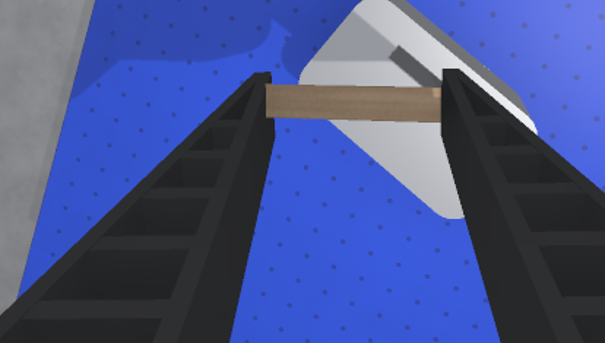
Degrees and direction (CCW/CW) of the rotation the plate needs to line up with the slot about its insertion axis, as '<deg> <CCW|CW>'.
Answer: 40.9 CW

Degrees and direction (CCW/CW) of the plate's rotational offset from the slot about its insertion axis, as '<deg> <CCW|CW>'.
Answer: 40.9 CCW

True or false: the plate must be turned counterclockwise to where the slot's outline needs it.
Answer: False

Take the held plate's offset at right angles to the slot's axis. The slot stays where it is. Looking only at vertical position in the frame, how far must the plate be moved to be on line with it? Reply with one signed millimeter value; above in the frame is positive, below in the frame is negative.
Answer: -4 mm

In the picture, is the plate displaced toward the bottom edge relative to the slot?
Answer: No

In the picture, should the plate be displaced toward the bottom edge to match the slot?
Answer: Yes

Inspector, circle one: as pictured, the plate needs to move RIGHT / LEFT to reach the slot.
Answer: Right

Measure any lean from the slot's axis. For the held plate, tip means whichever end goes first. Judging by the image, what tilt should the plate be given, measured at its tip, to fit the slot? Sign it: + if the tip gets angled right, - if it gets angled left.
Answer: -1.5°

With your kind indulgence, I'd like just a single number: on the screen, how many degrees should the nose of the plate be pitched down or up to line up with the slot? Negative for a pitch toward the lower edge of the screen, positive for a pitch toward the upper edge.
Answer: +15.1°

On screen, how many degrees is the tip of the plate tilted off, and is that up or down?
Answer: 15.1°, down

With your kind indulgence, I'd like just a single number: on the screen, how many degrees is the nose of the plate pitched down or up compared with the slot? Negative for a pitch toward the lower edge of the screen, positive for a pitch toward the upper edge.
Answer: -15.1°
